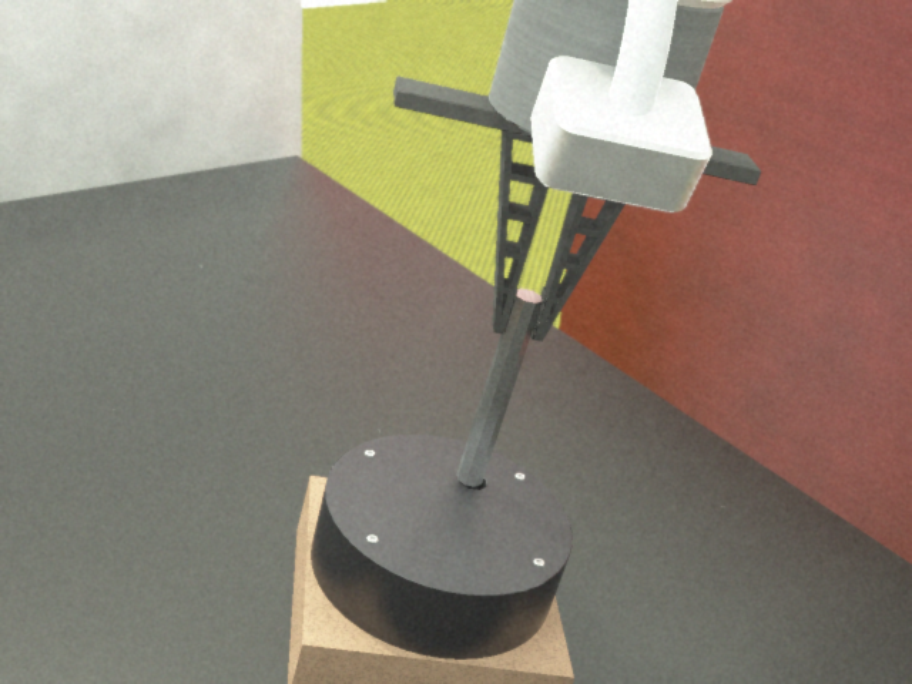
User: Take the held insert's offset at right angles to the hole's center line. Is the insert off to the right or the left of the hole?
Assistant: It's off to the left.
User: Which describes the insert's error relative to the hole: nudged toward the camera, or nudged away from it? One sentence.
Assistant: It's nudged toward the camera.
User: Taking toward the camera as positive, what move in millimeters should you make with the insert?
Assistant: -2.0 mm
